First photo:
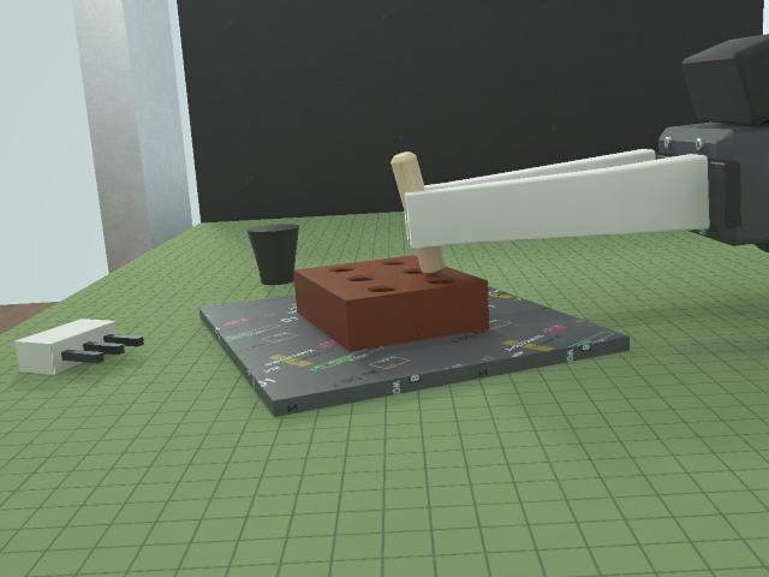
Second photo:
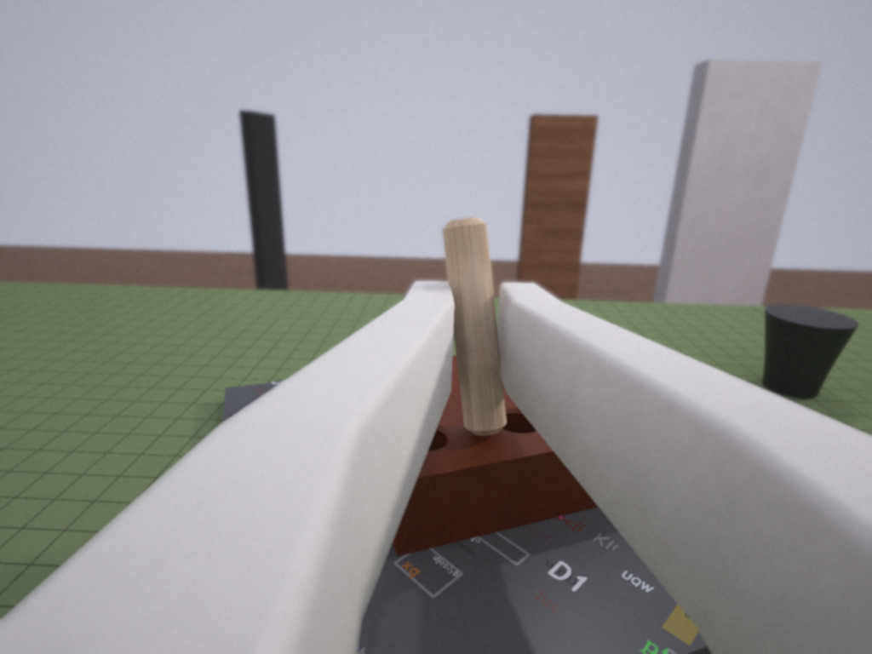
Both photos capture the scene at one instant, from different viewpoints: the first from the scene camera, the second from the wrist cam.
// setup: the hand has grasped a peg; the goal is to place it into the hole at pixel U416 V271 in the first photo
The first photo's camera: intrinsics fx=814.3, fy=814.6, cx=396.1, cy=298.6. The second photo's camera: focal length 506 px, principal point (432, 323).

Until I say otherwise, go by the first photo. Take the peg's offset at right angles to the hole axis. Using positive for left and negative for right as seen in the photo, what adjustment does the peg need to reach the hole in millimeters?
+8 mm

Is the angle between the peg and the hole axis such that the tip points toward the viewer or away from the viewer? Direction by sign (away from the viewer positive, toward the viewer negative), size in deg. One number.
9

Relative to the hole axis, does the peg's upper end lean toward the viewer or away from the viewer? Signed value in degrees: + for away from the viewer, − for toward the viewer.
-9

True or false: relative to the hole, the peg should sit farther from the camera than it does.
True

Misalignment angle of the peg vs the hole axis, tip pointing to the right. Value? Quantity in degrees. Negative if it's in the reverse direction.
12

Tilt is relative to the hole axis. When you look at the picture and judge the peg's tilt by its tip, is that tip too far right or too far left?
The tip is too far right.
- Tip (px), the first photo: (434, 271)
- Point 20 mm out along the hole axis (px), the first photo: (414, 226)
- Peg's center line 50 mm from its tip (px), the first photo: (403, 161)
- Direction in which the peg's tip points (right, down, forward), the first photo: [0.27, 0.90, 0.35]
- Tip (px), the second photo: (486, 430)
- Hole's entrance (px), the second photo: (518, 420)
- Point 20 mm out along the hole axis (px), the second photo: (524, 351)
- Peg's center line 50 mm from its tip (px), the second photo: (464, 231)
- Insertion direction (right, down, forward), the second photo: [-0.02, 0.94, 0.33]
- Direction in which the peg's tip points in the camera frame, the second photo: [0.12, 0.99, 0.11]
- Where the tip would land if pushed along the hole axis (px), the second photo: (485, 434)
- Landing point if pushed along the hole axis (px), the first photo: (434, 273)

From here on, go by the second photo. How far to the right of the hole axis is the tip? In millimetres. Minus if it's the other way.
-8

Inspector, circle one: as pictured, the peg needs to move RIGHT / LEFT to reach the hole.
Right

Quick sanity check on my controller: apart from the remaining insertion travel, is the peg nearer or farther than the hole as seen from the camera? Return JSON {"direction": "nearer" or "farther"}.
{"direction": "nearer"}
